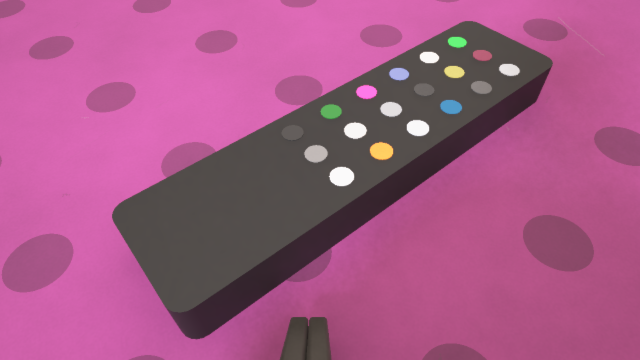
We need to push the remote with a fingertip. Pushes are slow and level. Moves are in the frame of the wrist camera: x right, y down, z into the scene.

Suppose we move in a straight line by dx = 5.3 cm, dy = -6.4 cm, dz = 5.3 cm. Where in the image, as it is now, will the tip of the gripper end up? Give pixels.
(455, 113)

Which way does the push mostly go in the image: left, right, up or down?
up

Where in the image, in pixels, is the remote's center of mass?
(363, 143)

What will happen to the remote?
It slides, and turns counterclockwise by about 10° (seen from above).

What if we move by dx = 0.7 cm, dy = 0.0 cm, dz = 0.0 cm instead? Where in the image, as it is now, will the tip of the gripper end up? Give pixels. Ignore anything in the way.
(339, 337)
